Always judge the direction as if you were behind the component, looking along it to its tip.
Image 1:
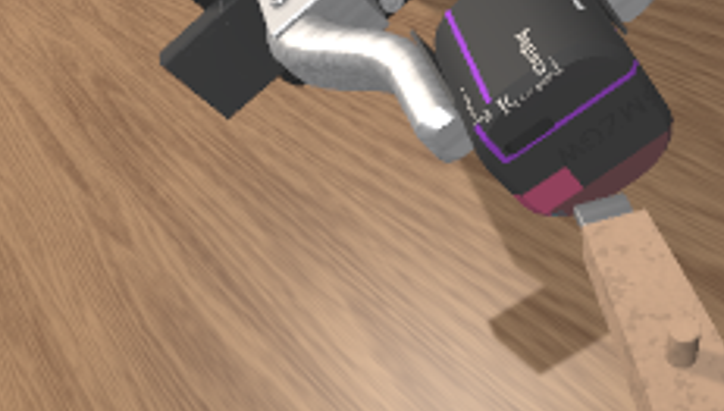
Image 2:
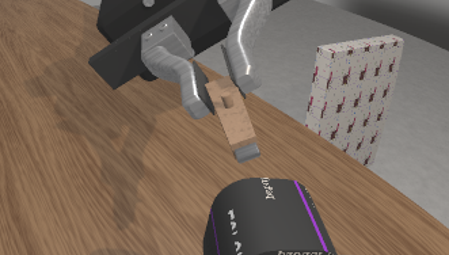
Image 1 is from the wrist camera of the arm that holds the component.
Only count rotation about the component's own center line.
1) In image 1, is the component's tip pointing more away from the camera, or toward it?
Away

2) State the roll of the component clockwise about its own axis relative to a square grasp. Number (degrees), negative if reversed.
-12

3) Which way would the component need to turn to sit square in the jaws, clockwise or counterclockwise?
Clockwise
